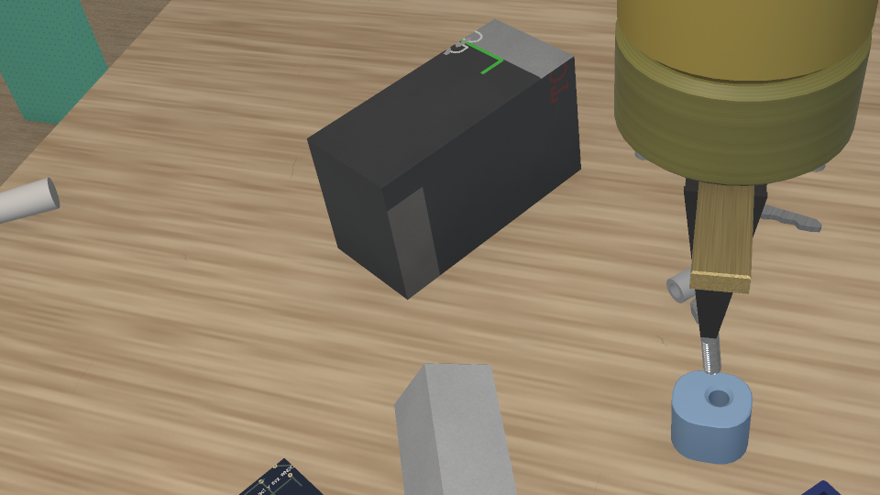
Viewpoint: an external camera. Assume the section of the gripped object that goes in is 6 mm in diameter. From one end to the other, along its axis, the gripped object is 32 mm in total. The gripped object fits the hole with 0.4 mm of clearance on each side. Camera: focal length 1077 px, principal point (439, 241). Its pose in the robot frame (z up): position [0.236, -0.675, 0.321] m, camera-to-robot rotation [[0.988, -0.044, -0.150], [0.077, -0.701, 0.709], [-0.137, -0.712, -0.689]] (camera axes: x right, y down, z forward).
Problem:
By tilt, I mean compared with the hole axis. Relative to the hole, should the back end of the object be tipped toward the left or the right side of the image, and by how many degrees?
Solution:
Toward the right side, 5 degrees

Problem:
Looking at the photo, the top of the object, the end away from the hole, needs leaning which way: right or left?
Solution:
right

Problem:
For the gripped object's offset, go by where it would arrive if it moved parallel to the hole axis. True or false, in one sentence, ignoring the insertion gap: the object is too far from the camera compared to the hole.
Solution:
True, it is too far from the camera.

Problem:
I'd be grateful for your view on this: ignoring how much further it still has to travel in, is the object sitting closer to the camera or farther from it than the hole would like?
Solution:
farther

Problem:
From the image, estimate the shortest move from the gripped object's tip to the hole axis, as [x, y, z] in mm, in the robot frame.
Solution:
[2.0, -5.3, 0.0]

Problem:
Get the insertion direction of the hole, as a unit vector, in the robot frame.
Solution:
[0.00, 0.00, -1.00]

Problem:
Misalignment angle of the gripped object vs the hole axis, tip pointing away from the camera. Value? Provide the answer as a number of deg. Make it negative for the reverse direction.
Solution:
-1

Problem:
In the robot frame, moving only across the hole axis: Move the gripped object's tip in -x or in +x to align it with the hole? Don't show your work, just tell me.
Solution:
+x
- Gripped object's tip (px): (712, 368)
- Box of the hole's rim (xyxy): [708, 387, 729, 403]
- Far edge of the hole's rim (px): (719, 387)
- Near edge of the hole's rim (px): (718, 403)
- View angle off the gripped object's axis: 41°
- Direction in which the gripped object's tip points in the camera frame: [0.21, 0.73, 0.65]
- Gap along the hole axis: 8 mm
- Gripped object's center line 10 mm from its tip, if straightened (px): (713, 349)
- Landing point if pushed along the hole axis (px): (711, 383)
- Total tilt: 5°
